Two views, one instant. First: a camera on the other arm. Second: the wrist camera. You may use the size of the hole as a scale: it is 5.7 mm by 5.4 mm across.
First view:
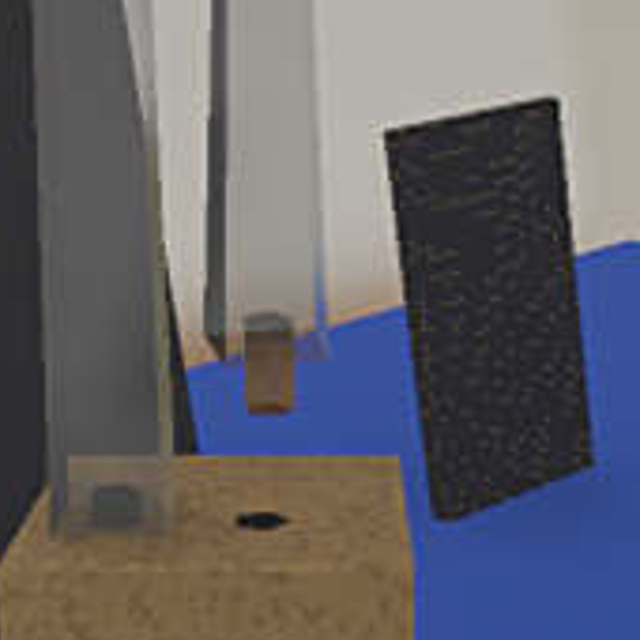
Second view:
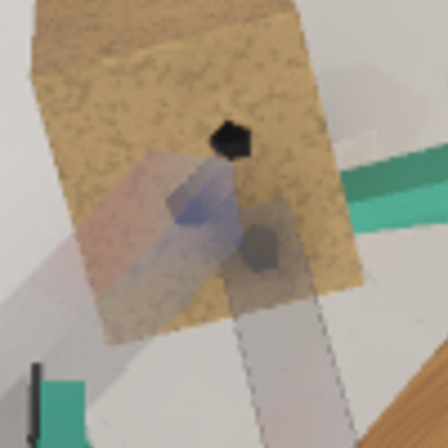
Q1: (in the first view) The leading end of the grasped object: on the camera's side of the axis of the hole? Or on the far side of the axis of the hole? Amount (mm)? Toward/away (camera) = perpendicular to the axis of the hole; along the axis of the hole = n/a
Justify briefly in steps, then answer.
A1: The first view: tip at (268,409), hole at (261,520)
The second view: tip at (221,171), hole at (231,141)
Let g be the gap along the axis, d the offset away from the first view's camera, and s the offset to the right in the first view
s ≈ 0.9 mm
In the first view it looks 10.6 mm out along the axis: 0.94 g + 0.34 d = 10.6
In the second view it looks -2.0 mm across the axis (right is positive): -1.0 d - 0.05 s = -2.0
Solving: g = 10.6 mm, d = 2.0 mm
Final answer: Far side, 2.0 mm
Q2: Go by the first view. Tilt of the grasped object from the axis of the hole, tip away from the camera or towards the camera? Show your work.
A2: If it were straight, the grasped object would be seen about 74° from end-on
It's seen about 107° from end-on
Its back end leans 107 - 74 = 33° away from the camera, so its tip points towards the camera
Final answer: Towards
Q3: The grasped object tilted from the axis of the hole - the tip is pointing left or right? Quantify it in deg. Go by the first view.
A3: 0 degrees
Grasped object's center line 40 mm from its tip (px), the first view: (264,43)
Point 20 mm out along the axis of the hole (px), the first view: (258,317)
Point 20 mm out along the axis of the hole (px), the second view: (247,204)
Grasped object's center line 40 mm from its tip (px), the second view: (41,358)
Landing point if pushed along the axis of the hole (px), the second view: (213,140)
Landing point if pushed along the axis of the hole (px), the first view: (270,513)
